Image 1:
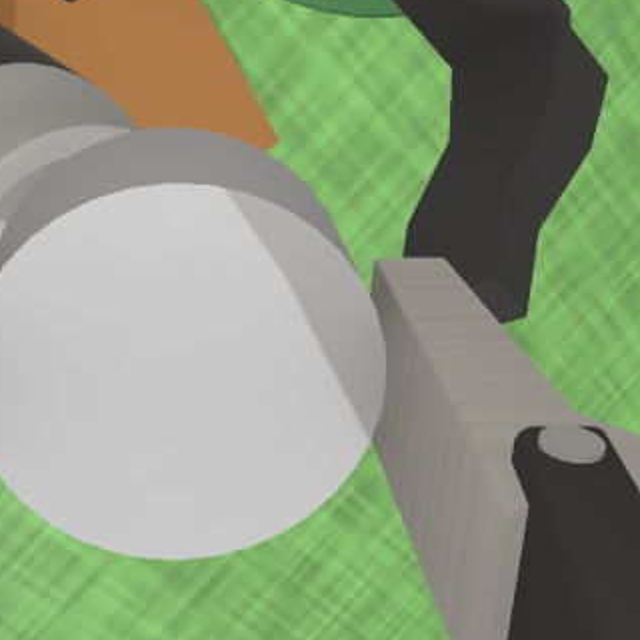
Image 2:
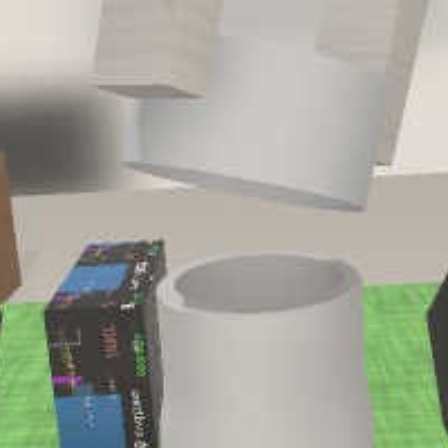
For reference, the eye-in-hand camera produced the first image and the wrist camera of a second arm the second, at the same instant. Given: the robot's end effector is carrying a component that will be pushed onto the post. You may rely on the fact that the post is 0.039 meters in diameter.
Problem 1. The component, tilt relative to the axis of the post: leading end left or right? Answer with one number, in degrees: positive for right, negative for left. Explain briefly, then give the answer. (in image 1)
Leading end at [169, 303]
20 mm back along its center line: [175, 379]
If it were straight, that would be at [241, 373]
The difference has a component of 61.5 px left
At about 8.78 px/mm, that's 61.5 / 8.78 = 7.0 mm
Its rear end leans asin(7.0 / 20) = 20° that way, so its leading end points right
So: +20
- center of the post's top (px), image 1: [86, 269]
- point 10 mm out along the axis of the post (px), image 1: [111, 296]
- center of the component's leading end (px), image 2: [242, 188]
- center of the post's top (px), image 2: [258, 278]
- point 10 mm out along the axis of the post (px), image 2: [255, 227]
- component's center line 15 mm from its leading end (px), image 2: [258, 106]
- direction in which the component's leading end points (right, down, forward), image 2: [-0.19, 0.98, -0.01]
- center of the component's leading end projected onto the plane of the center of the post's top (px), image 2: [248, 286]
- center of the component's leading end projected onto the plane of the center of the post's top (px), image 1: [117, 252]
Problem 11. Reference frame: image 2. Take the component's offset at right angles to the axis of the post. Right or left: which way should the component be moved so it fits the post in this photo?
right
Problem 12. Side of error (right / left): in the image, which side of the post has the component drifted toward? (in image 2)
Left
